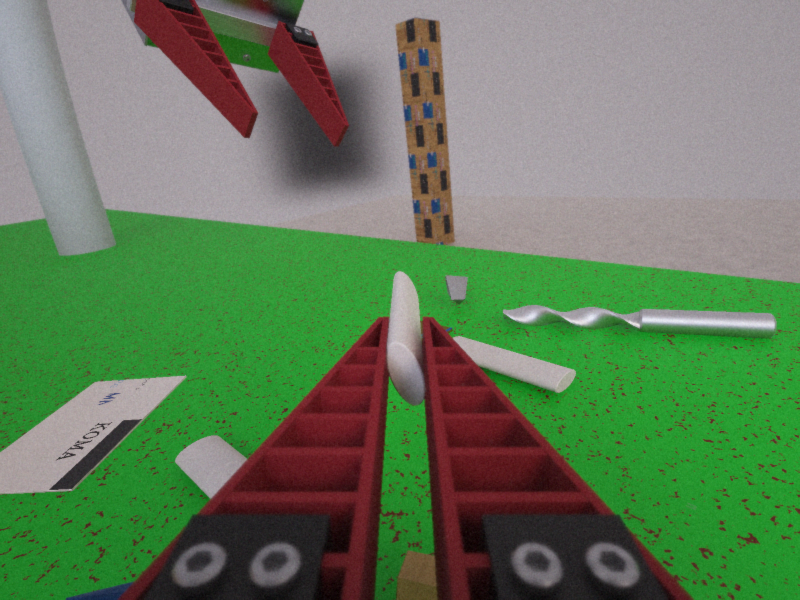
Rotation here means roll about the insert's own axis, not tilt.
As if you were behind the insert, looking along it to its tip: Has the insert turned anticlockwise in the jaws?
Yes
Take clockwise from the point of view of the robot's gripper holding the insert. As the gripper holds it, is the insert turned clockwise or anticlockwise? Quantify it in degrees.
Anticlockwise, 19°
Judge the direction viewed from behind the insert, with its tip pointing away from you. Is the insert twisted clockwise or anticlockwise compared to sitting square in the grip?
Anticlockwise
